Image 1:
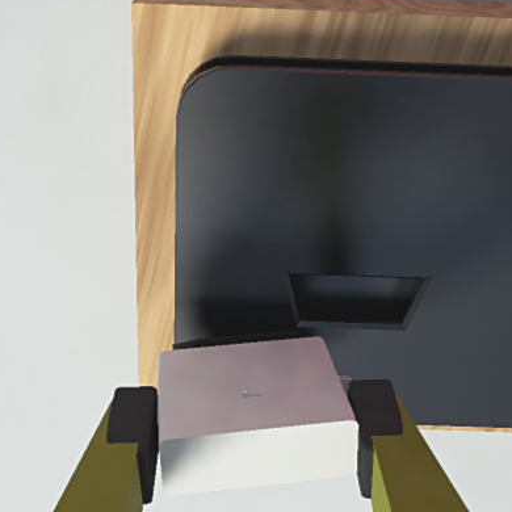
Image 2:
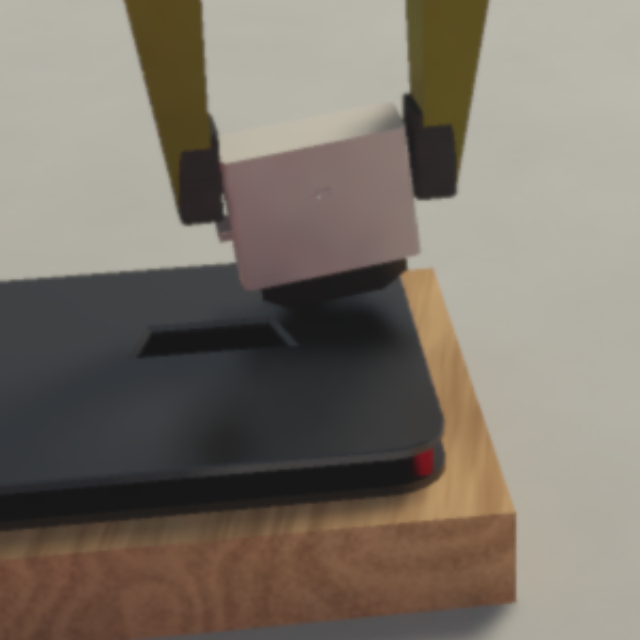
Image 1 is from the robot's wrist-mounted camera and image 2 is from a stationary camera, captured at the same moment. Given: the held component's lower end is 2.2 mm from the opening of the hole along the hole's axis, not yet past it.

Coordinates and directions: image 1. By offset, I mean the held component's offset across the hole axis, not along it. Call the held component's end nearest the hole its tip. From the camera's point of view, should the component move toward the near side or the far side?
Toward the near side.
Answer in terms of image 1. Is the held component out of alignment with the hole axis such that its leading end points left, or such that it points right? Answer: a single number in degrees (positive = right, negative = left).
-7
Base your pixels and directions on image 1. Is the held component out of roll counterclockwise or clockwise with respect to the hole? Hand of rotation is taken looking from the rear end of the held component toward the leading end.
Counterclockwise
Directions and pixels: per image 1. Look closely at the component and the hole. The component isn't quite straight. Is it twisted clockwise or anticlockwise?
anticlockwise
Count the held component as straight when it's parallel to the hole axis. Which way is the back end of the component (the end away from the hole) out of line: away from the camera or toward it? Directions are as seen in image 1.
Toward it
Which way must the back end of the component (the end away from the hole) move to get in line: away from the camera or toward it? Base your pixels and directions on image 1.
Away from the camera
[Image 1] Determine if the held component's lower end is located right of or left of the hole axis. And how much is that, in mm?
28.4 mm left
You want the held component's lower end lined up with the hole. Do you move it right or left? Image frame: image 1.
Right
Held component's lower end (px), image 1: (238, 349)
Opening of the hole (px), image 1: (354, 302)
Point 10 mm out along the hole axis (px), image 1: (361, 327)
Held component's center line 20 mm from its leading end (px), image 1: (249, 401)
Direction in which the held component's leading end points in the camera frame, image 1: [-0.10, -0.35, 0.93]
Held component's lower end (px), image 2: (333, 290)
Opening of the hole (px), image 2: (211, 336)
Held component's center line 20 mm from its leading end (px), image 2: (320, 207)
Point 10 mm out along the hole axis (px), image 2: (208, 292)
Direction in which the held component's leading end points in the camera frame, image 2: [0.11, 0.86, 0.51]
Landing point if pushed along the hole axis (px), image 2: (333, 299)
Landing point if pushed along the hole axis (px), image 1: (238, 344)
